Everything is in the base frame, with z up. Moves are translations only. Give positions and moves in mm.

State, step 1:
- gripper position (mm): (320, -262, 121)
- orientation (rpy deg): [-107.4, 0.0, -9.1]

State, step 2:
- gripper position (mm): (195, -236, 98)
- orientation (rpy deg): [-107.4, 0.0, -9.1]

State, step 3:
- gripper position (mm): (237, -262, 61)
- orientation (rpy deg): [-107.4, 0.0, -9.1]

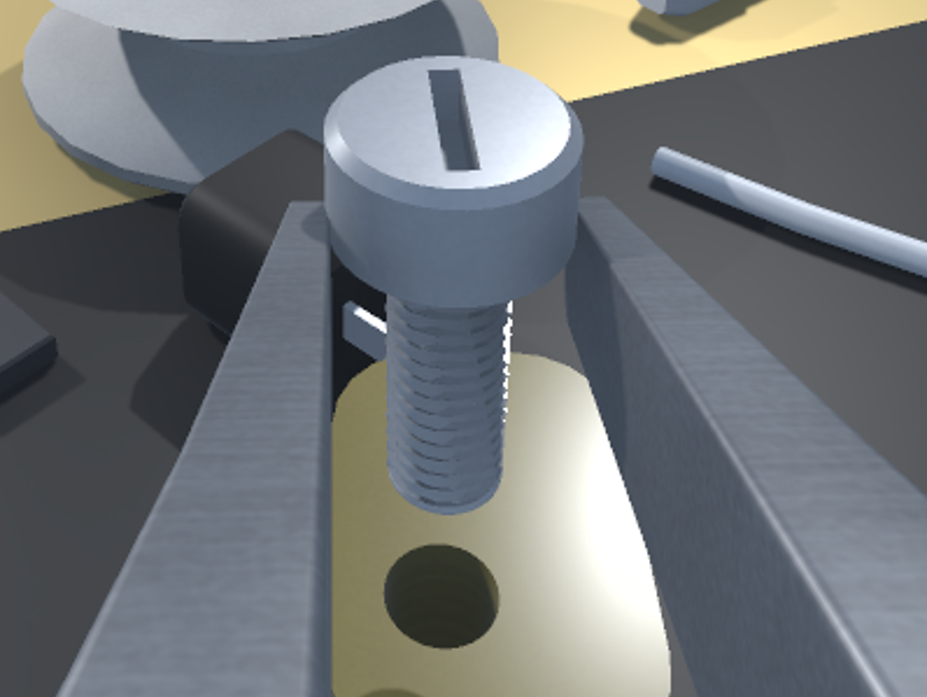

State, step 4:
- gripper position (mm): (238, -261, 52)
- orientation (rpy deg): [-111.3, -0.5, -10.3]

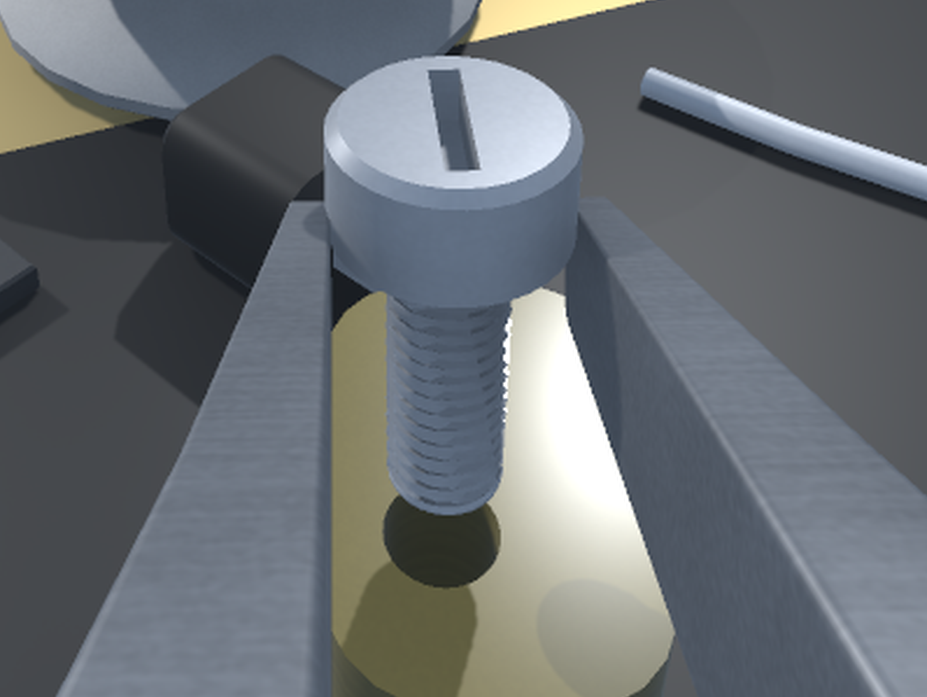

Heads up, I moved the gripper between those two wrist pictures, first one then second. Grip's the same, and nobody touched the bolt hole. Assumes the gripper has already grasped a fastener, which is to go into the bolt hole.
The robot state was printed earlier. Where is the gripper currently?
(238, -261, 52)

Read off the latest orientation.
[-111.3, -0.5, -10.3]

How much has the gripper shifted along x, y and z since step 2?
(43, -25, -46)
